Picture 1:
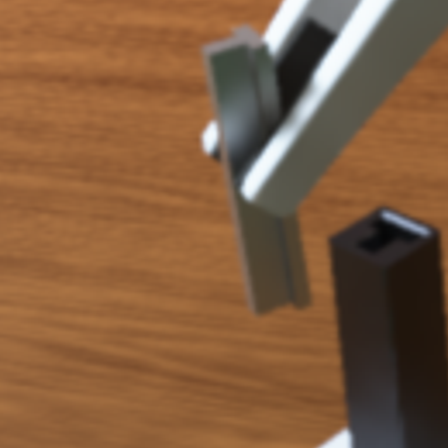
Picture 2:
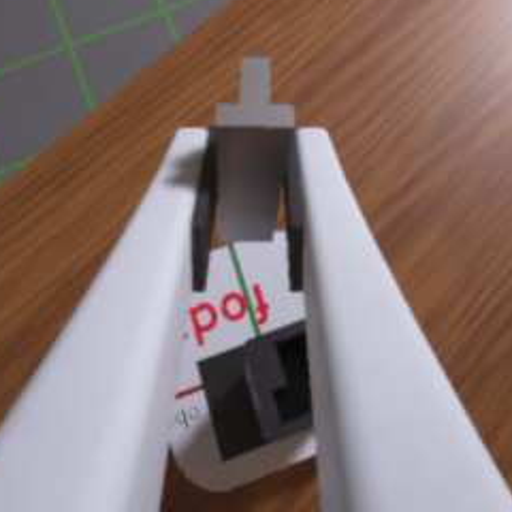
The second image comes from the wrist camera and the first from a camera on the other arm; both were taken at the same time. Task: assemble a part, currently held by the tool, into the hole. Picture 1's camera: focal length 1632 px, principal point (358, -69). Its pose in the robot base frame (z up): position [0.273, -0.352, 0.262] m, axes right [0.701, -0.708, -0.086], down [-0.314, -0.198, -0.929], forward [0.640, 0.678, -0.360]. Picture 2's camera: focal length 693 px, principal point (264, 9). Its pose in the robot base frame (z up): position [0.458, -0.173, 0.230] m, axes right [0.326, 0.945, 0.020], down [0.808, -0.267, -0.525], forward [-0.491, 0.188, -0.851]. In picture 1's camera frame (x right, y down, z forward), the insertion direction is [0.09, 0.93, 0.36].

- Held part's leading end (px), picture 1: (277, 302)
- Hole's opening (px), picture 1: (384, 235)
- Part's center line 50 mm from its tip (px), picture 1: (231, 43)
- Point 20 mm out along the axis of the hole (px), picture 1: (375, 139)
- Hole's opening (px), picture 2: (300, 373)
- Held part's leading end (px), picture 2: (246, 216)
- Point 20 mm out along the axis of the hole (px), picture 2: (310, 362)
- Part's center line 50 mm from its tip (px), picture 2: (255, 91)
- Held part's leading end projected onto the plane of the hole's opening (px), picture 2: (246, 216)
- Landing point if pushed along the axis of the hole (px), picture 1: (277, 304)
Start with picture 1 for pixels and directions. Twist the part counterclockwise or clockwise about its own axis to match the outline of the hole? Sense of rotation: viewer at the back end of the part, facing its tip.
Counterclockwise
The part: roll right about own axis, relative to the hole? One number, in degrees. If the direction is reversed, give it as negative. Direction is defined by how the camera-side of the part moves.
-19
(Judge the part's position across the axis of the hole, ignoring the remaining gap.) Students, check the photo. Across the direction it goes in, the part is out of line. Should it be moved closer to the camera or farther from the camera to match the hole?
Farther
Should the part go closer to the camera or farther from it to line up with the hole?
Farther
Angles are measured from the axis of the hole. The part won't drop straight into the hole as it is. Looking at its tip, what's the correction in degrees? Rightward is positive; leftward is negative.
-3°
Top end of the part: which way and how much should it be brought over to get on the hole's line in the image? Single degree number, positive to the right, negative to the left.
3°
